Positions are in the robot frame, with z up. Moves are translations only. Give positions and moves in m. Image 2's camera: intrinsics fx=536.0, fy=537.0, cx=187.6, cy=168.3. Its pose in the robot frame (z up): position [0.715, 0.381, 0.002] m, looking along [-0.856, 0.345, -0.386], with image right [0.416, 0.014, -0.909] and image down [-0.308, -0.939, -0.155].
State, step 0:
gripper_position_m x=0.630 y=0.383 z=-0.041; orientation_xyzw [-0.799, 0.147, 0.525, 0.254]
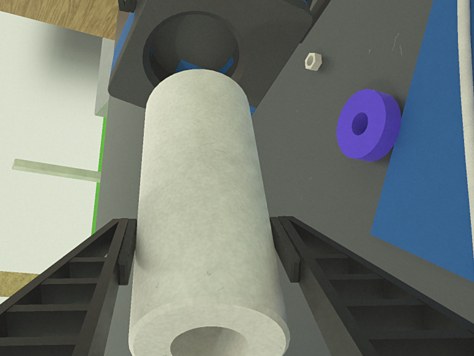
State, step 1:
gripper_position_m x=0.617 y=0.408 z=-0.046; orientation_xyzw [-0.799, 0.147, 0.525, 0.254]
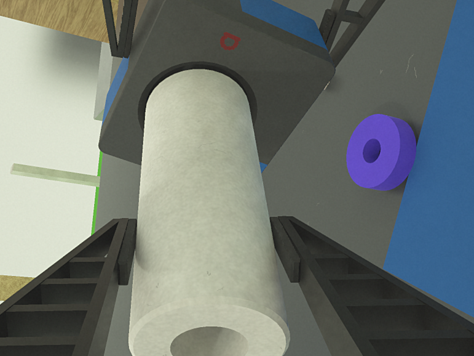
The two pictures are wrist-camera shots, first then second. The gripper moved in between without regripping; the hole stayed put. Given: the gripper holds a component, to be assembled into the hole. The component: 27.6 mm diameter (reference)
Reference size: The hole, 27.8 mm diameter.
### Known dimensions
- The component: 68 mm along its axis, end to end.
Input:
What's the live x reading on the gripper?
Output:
0.617 m
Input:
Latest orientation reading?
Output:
[-0.799, 0.147, 0.525, 0.254]
